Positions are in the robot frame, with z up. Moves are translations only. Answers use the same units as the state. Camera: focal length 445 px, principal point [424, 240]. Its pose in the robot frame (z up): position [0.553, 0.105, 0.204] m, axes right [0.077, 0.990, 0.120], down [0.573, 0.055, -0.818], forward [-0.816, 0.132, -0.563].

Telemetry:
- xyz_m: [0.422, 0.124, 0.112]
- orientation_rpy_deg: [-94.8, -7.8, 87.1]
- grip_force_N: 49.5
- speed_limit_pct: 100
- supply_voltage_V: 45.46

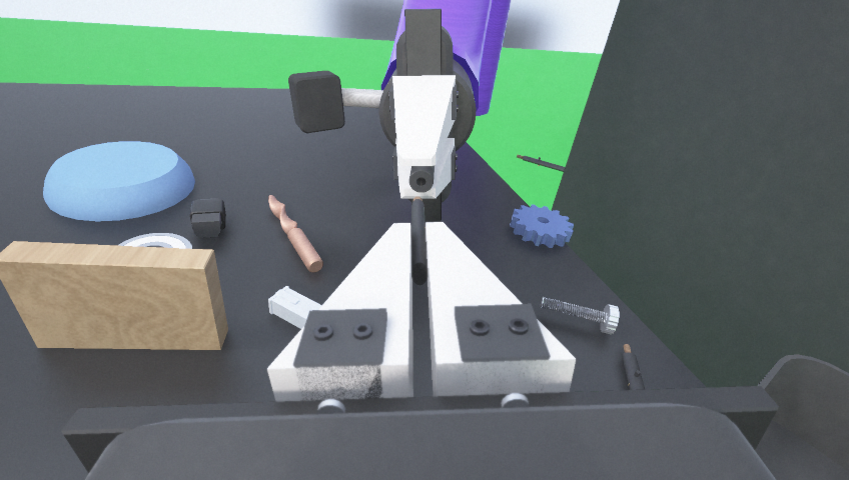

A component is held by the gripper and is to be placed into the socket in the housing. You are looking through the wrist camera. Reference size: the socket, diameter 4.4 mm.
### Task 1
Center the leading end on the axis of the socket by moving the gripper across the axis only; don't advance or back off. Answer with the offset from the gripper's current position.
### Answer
[0.000, 0.000, -0.001]
